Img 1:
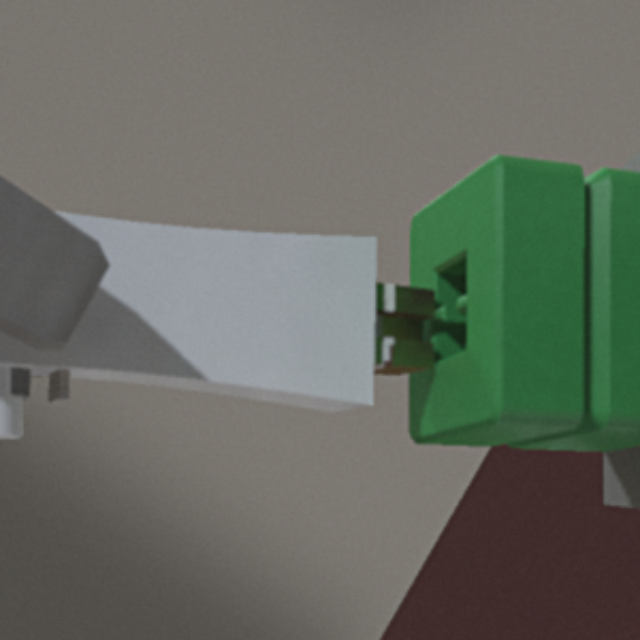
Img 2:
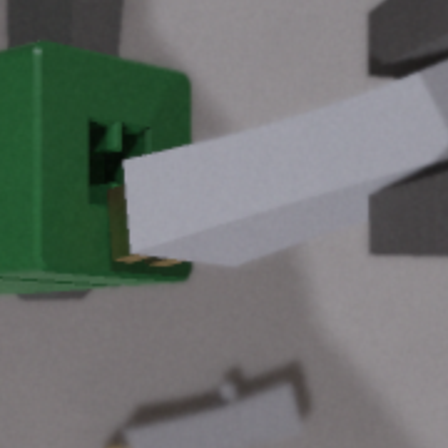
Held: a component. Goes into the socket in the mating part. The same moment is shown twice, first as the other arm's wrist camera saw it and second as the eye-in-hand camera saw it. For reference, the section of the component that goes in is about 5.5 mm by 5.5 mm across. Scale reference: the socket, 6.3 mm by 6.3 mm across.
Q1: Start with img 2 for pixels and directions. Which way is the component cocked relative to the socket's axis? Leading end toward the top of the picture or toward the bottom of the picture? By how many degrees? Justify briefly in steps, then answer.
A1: Leading end at (134, 229)
20 mm back along its center line: (336, 168)
If it were straight, that would be at (339, 208)
The difference has a component of 39.6 px toward the top of the picture
At about 14.55 px/mm, that's 39.6 / 14.55 = 2.7 mm
Its rear end leans asin(2.7 / 20) = 8° that way, so its leading end points toward the bottom of the picture
So: 8° down
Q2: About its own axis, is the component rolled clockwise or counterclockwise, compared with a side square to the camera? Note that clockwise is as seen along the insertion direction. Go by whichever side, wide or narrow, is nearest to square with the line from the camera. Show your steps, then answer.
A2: Across its leading end, its midline runs from (131, 194) to (137, 264)
Square to the camera, that would run from (123, 194) to (144, 263)
So it's rolled about 18° clockwise
So: Clockwise
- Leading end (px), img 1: (417, 334)
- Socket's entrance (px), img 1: (448, 309)
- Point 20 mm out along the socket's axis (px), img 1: (151, 286)
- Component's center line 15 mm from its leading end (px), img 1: (216, 313)
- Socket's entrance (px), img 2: (120, 166)
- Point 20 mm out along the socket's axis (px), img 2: (325, 137)
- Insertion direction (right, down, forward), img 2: [-0.75, 0.01, 0.66]
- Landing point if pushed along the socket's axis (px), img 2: (129, 229)
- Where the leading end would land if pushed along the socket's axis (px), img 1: (424, 334)
